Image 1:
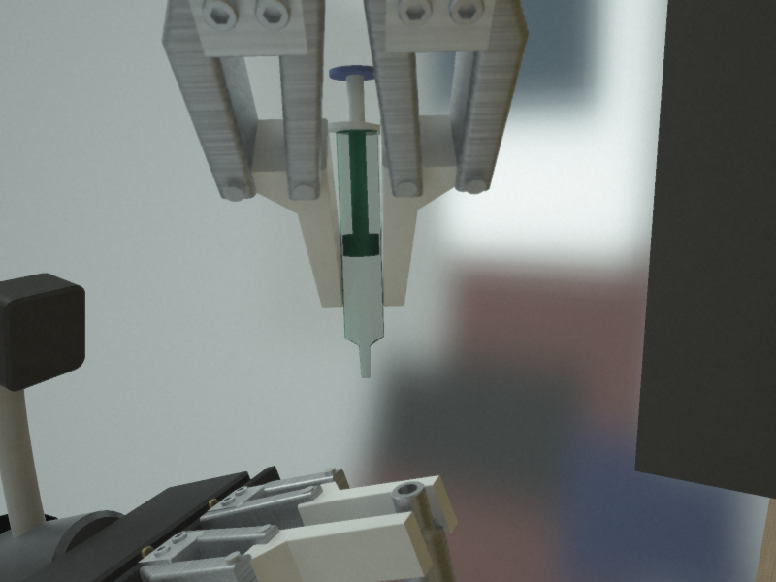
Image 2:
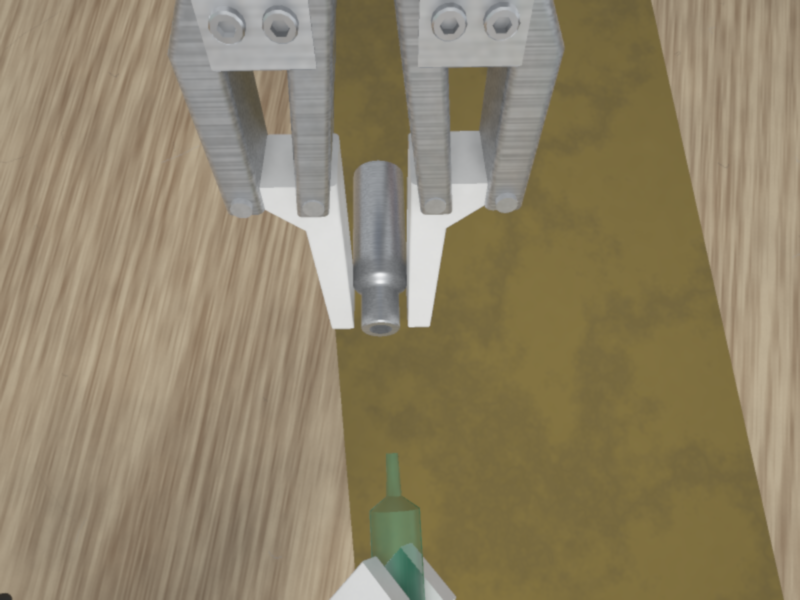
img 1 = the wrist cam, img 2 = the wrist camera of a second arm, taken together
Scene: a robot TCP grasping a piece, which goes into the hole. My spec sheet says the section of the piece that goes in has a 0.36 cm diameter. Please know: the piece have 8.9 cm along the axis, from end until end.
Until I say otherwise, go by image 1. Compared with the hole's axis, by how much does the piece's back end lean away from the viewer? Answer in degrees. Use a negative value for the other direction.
-5
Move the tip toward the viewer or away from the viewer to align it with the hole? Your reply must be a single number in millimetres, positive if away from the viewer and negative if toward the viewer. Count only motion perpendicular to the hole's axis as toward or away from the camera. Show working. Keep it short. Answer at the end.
Image 1: tip at [365, 376], hole at [407, 489]
Image 2: tip at [392, 453], hole at [380, 329]
Let g be the gap along the axis, d the offset away from image 1's camera, and s the offset to the right in image 1
s ≈ -4.0 mm
In image 1 it looks 34.5 mm out along the axis: 0.91 g + 0.41 d = 34.5
In image 2 it looks 2.3 mm across the axis (right is positive): 0.84 d + 0.54 s = 2.3
Solving: g = 35.5 mm, d = 5.3 mm
=> -5.3
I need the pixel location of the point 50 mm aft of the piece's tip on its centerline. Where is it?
[359, 211]
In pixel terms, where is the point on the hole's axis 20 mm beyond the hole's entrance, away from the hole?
[392, 426]
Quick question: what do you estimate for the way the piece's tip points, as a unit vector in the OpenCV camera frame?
[0.03, 0.99, 0.17]
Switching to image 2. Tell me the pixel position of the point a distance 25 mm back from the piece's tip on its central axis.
[397, 564]
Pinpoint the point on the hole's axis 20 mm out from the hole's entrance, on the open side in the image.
[381, 399]
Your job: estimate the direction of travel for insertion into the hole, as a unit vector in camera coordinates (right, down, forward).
[-0.03, -0.90, 0.44]
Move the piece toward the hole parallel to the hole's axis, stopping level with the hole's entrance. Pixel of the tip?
[389, 319]
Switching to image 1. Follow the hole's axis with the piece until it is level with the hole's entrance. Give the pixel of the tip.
[393, 485]
